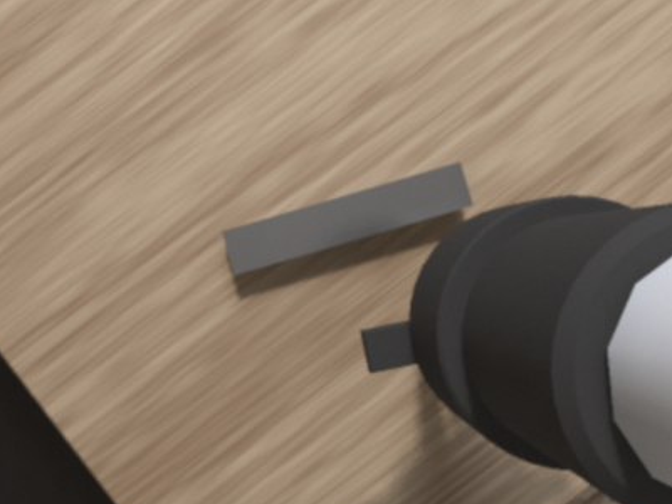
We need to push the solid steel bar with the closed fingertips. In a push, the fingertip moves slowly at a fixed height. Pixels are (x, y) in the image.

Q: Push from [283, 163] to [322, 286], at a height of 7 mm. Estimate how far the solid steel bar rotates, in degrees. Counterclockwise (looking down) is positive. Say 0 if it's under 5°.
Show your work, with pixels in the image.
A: In the image, it goes mostly down.
The center of mass is at [345, 219].
The push's line passes left of the center of mass.
Pushing down, left of the center of mass, turns it counterclockwise.
Answer: 39
